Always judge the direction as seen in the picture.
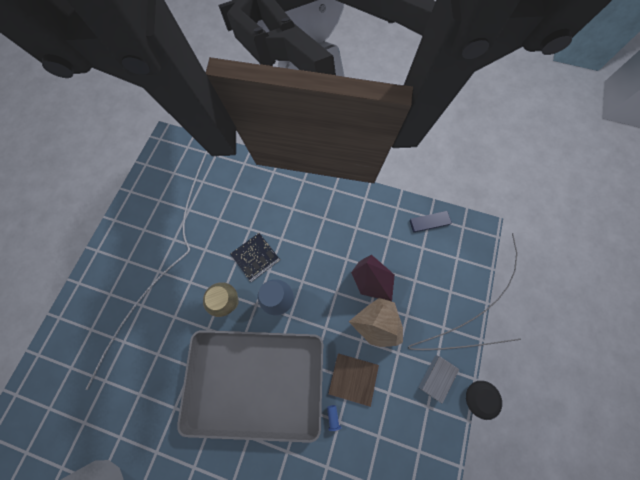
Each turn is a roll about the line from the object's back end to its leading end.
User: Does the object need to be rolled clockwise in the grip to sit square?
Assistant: no
